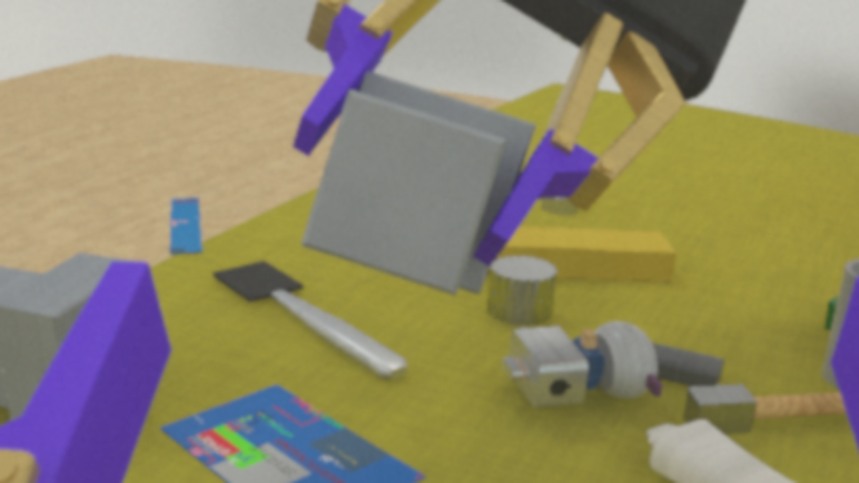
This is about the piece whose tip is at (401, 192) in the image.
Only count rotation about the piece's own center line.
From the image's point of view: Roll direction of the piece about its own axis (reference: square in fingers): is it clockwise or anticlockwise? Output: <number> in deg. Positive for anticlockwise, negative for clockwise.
+13

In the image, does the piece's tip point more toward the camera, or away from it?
Toward

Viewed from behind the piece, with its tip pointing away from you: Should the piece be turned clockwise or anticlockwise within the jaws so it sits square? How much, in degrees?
Anticlockwise, 13°

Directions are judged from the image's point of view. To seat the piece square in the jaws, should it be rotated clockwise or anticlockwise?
Clockwise

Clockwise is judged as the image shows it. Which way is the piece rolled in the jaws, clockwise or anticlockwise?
Anticlockwise
